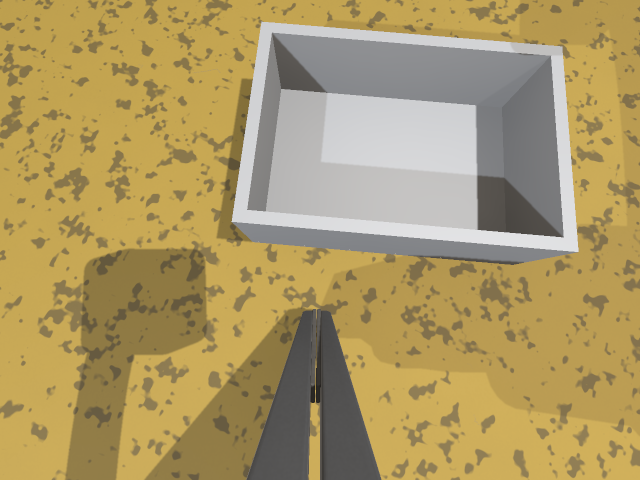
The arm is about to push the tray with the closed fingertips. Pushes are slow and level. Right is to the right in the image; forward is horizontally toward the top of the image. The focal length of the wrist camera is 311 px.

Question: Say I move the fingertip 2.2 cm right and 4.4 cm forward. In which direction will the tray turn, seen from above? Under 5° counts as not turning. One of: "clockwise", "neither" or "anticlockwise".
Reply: neither
